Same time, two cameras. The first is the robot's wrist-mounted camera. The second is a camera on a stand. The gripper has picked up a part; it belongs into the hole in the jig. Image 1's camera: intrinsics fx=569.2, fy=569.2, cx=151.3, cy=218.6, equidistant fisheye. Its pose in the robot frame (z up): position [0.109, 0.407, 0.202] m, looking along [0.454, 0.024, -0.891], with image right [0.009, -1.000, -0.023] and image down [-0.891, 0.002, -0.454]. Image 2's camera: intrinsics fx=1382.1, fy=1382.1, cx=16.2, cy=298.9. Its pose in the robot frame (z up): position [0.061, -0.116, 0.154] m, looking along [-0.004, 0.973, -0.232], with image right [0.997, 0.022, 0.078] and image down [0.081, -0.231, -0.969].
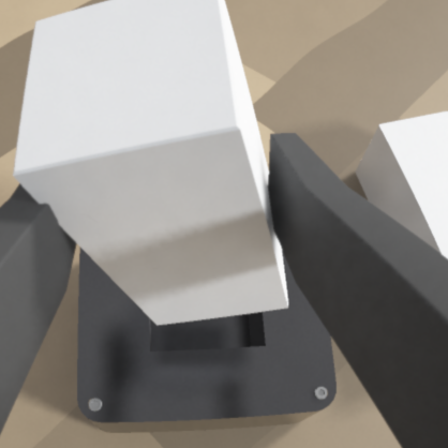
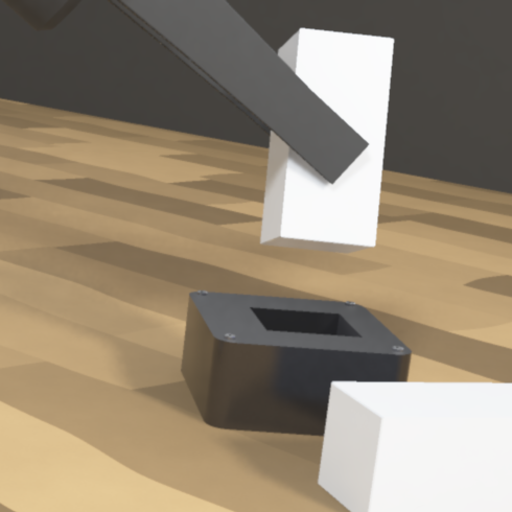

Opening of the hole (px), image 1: (204, 294)
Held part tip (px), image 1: (217, 256)
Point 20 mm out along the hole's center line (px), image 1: (209, 271)
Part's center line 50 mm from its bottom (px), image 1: (166, 154)
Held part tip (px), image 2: (315, 245)
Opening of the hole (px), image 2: (304, 321)
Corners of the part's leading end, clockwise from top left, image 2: (260, 244), (280, 237), (374, 246), (348, 253)
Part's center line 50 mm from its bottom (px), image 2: (327, 113)
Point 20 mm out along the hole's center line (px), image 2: (311, 270)
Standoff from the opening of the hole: 29.9 mm
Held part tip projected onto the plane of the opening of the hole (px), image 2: (305, 322)
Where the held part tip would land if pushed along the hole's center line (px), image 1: (209, 293)
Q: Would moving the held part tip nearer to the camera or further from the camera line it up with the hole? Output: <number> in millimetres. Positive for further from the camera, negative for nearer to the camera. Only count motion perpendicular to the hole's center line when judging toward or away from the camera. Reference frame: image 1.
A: -0.5
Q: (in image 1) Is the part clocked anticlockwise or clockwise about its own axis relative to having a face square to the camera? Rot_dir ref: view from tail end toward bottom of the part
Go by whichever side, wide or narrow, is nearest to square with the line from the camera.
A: Clockwise
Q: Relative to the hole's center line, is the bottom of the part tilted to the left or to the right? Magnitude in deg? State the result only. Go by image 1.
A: Right, 15.7°
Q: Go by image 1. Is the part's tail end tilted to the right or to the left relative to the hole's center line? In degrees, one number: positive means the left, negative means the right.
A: 15.7
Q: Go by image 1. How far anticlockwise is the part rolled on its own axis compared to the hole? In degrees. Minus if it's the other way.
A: 0.0
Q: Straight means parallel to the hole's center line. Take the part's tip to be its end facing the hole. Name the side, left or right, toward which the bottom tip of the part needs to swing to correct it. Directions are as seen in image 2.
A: left
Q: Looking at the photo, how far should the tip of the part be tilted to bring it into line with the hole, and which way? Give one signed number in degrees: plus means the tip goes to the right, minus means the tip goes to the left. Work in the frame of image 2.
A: -2.1°
